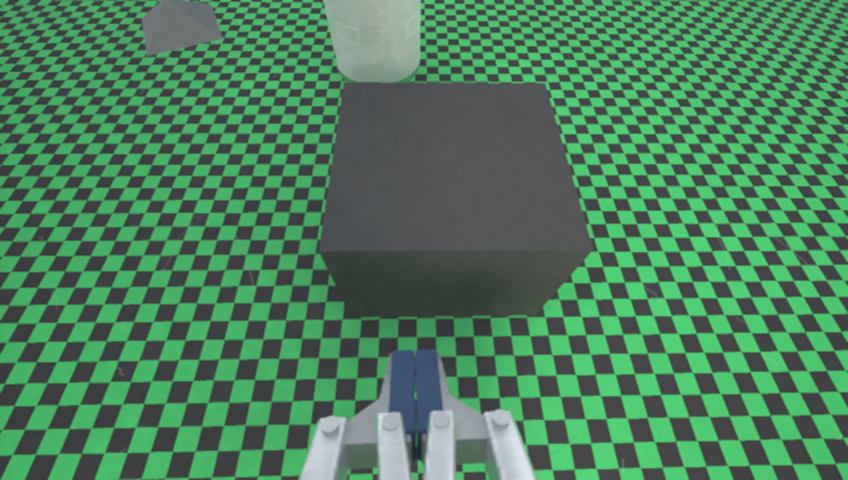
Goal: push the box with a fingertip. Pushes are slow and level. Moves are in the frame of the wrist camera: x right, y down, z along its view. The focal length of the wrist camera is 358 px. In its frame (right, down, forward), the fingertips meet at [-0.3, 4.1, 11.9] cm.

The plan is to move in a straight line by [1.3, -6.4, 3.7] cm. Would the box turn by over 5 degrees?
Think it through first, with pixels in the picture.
The push goes from [414, 363] to [446, 187].
In the picture, it goes mostly up.
The center of mass is at [444, 204]. Projected to the push's height, it's at [447, 179].
The push's line passes through the center of mass.
Pushing up, through the center of mass, slides it with almost no turn.
Answer: No.

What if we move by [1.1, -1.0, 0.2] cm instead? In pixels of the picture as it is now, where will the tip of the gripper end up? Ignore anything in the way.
[446, 332]

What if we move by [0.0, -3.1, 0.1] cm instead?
[414, 270]
